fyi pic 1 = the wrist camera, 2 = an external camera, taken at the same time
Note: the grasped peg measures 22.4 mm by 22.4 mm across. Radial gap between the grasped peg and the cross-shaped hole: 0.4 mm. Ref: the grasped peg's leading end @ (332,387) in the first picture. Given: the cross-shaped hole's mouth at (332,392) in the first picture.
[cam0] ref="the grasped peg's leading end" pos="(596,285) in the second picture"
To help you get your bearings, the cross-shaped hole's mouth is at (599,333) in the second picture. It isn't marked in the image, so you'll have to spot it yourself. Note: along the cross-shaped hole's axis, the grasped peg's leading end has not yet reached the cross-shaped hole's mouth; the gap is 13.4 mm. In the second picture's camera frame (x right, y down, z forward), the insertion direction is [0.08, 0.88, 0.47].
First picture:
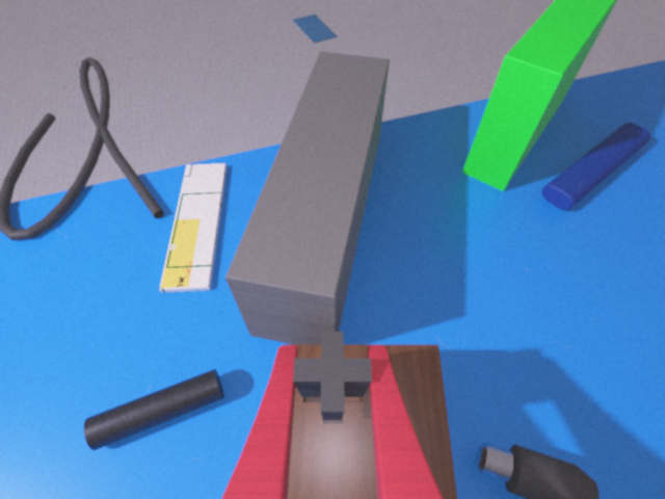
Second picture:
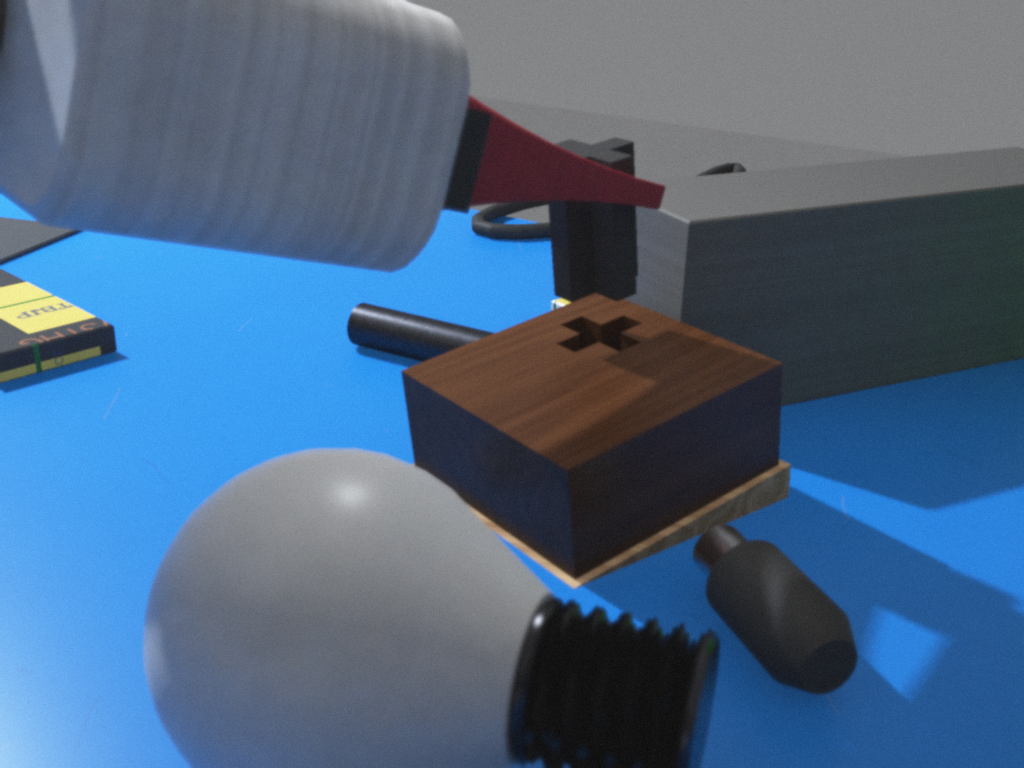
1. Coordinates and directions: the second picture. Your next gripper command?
It's lined up and straight, so slide it straight in.
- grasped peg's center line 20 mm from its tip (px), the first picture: (332,378)
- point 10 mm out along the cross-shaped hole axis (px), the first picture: (332,388)
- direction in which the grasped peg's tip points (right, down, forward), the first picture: [0.00, 0.45, 0.89]
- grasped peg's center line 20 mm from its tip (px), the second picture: (593,210)
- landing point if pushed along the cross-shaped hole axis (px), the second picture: (599,333)
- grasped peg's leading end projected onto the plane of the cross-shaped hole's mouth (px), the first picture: (332,392)
